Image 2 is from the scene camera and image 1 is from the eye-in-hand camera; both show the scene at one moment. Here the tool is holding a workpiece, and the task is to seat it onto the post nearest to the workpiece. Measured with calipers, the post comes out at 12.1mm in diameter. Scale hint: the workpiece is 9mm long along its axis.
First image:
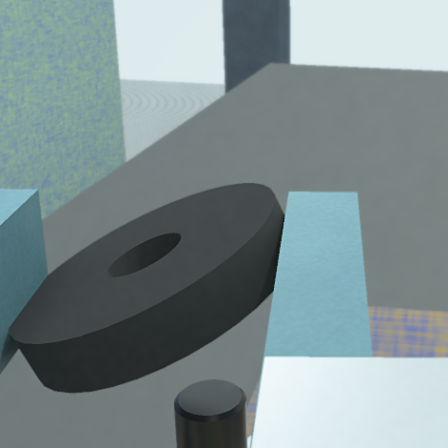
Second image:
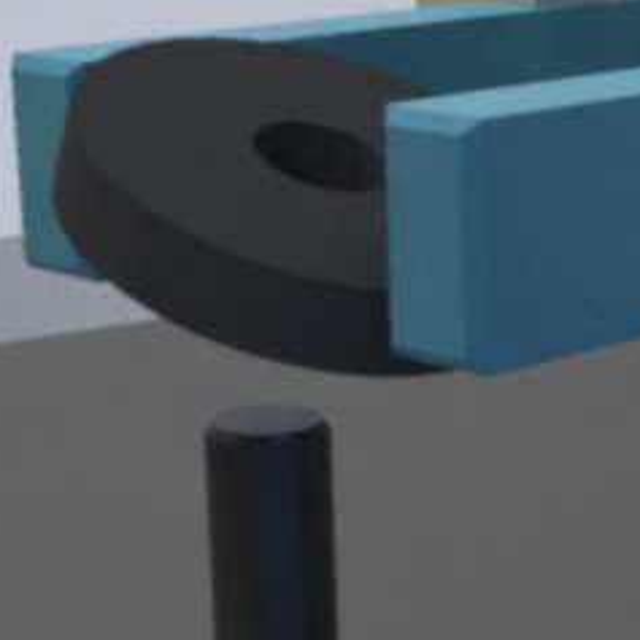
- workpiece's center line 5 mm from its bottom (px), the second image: [312, 193]
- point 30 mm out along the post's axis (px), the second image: [252, 103]
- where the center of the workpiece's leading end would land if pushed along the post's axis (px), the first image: [175, 396]
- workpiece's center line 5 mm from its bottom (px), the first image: [155, 274]
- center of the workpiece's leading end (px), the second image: [299, 240]
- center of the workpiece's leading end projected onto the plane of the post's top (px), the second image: [306, 429]
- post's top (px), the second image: [266, 418]
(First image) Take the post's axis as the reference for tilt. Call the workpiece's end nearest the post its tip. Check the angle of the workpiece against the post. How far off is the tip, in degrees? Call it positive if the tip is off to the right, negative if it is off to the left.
+23°
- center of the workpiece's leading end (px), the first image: [169, 300]
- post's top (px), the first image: [210, 396]
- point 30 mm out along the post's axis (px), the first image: [202, 231]
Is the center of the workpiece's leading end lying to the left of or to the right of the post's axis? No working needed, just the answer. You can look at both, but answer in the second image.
right
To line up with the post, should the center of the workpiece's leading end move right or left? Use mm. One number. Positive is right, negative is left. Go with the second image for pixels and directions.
-4
